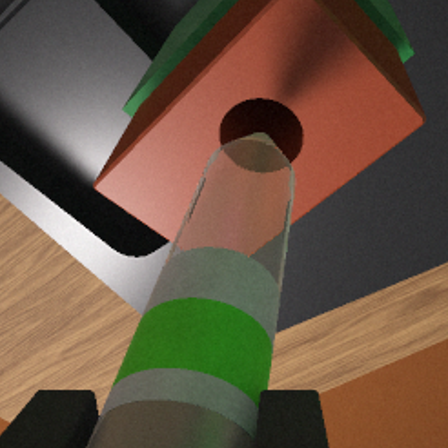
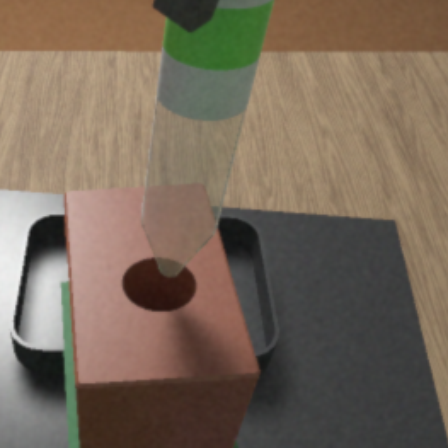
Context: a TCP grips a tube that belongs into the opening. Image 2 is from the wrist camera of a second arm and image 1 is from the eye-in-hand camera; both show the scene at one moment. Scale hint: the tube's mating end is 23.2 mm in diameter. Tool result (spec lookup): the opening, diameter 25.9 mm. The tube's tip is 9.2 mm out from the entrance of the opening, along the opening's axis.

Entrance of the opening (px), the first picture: (261, 137)
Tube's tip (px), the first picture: (260, 141)
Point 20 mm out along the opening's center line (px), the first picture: (256, 172)
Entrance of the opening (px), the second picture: (159, 283)
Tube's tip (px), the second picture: (169, 271)
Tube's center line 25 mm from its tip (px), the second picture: (180, 211)
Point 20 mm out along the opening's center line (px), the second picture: (163, 241)
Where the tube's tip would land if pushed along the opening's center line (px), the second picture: (166, 289)
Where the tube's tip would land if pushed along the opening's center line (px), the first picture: (262, 126)

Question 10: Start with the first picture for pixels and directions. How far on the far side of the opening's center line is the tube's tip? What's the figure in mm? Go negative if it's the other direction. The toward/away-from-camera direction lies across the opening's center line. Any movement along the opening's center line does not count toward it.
-3.8

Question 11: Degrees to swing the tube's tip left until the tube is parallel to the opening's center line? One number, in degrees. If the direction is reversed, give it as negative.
4

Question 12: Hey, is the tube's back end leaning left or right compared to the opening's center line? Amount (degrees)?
Left, 4 degrees
